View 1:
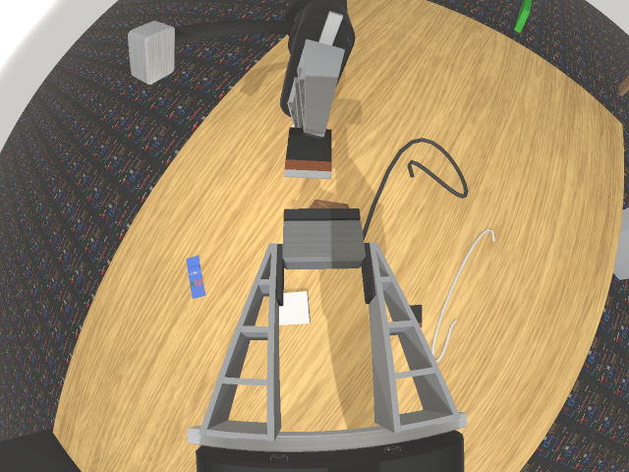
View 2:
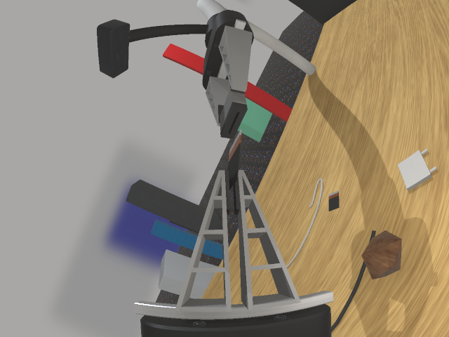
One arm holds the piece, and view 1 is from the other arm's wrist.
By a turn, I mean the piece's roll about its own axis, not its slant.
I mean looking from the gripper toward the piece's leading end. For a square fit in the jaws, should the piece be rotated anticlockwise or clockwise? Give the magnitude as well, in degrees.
13° anticlockwise
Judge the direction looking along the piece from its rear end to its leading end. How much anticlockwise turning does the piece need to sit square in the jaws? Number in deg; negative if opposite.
13
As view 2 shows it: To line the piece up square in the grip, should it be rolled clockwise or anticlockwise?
Anticlockwise
